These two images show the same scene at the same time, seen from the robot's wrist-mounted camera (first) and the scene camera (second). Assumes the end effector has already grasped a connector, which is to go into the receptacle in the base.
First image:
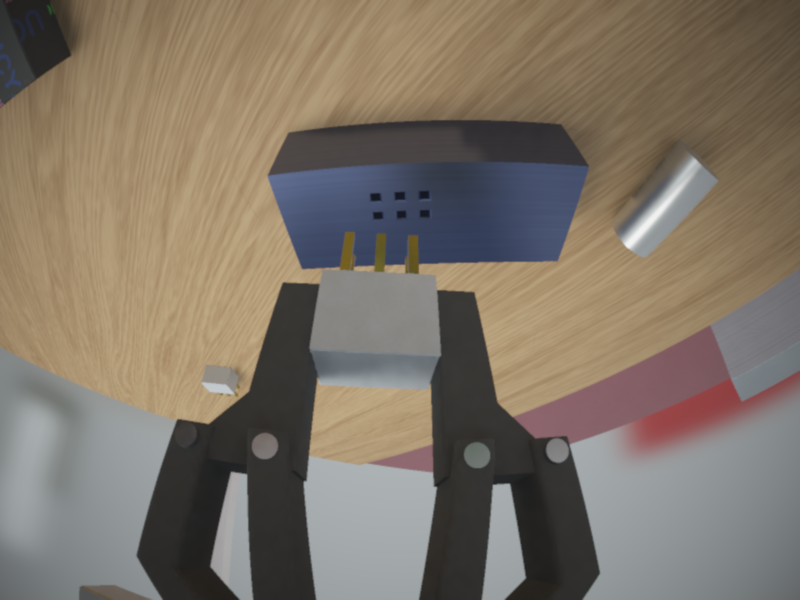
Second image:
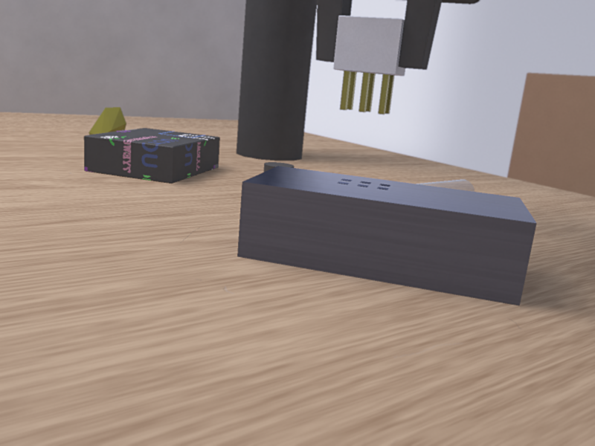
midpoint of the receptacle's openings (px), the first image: (400, 206)
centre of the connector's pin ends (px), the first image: (380, 247)
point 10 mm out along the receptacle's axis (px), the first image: (400, 226)
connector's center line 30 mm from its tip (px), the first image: (375, 348)
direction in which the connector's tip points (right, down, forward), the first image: [0.01, -0.81, 0.59]
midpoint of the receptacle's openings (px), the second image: (364, 184)
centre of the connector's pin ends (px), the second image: (364, 111)
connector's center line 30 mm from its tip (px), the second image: (373, 35)
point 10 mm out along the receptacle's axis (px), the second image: (367, 159)
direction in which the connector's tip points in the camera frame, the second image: [-0.09, 0.96, 0.26]
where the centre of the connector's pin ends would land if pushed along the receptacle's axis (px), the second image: (356, 179)
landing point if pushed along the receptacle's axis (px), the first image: (384, 185)
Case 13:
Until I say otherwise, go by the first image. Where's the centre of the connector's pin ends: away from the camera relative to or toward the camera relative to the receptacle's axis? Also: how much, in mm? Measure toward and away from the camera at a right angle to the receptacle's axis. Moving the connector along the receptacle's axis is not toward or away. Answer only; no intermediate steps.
toward, 8.6 mm
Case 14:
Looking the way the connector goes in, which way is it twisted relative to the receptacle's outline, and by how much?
Clockwise, 8°
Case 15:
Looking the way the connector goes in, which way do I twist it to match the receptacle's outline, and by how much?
Counterclockwise, 8°
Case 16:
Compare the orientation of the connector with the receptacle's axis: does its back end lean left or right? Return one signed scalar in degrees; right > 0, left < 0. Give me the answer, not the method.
0
